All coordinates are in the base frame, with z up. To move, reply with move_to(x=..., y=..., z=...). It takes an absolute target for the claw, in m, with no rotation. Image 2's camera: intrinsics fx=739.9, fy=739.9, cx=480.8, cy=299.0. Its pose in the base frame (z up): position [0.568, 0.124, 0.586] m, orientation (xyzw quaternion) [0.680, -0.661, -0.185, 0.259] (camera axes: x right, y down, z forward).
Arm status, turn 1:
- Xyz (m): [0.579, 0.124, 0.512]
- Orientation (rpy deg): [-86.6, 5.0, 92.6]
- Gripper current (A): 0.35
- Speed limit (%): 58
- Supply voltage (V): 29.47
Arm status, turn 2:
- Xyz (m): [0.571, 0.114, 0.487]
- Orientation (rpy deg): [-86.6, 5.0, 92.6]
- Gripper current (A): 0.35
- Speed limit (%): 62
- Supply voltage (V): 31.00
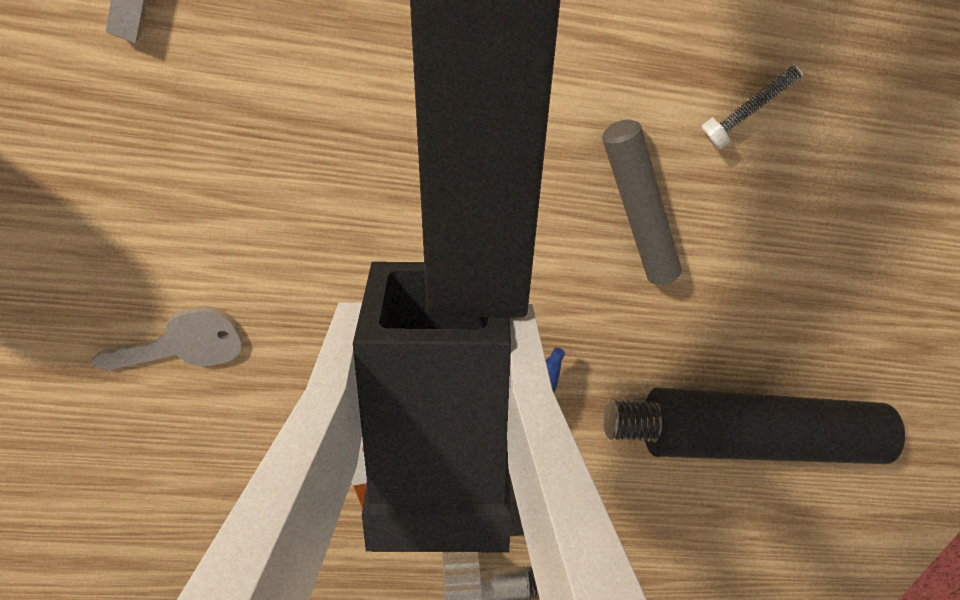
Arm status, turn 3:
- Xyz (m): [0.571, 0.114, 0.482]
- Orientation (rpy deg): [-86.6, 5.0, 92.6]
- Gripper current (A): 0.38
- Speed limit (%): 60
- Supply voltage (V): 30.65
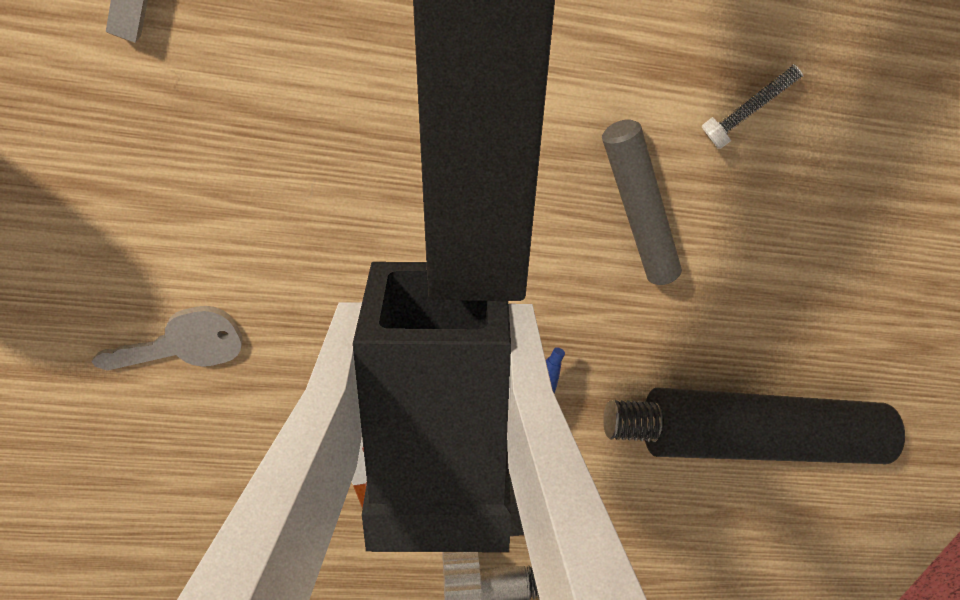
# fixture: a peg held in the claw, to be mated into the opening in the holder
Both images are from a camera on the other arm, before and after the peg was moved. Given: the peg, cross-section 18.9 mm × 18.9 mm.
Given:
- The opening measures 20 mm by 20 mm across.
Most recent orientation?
[-86.6, 5.0, 92.6]
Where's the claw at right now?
[0.571, 0.114, 0.482]
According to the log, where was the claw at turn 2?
[0.571, 0.114, 0.487]
